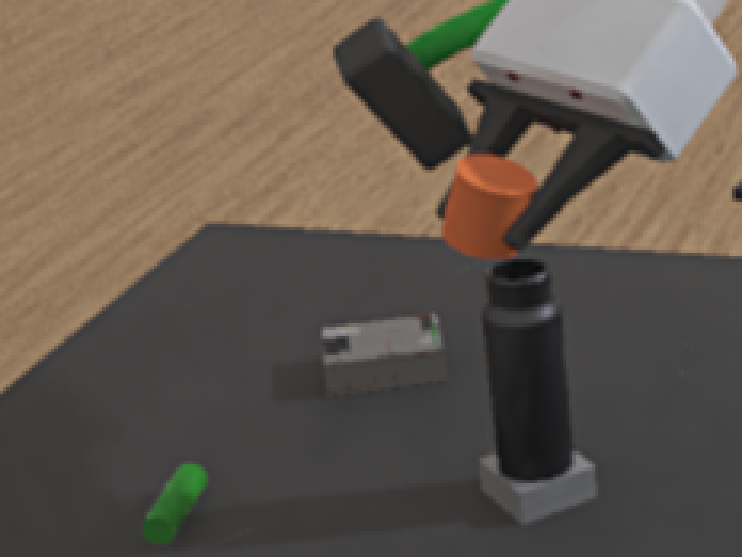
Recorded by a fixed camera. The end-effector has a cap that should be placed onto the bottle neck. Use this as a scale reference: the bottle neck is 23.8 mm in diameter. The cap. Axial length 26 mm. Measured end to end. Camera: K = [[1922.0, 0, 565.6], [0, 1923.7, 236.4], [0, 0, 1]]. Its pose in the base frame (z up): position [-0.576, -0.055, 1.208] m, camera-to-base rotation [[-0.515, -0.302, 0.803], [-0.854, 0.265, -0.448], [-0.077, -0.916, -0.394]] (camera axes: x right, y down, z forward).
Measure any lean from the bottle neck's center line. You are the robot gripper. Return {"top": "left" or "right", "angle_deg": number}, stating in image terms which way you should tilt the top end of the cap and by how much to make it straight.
{"top": "left", "angle_deg": 18}
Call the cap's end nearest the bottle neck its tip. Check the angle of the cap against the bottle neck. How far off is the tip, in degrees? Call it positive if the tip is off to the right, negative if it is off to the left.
-18°
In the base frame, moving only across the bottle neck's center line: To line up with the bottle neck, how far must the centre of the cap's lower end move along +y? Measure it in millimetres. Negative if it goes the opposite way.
-15.0
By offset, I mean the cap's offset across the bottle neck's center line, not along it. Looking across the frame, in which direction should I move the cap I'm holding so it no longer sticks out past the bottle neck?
To the right.
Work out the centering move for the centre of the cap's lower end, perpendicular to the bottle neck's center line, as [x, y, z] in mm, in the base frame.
[2.6, -15.0, 0.0]
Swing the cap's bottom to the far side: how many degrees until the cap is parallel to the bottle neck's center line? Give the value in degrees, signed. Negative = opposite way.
-5
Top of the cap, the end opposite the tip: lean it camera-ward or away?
Away
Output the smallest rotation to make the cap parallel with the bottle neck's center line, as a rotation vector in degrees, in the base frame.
[-14, 13, 0]
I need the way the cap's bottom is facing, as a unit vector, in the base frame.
[0.22, 0.24, -0.95]
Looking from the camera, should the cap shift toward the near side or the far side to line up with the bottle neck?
Far side
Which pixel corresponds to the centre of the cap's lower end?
(480, 239)
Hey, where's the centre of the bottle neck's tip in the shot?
(517, 269)
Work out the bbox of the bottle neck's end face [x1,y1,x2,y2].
[486, 257, 548, 283]
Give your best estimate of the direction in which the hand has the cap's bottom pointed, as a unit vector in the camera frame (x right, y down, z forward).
[-0.24, 0.86, 0.44]
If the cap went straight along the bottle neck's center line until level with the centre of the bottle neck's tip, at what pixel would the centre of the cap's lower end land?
(485, 283)
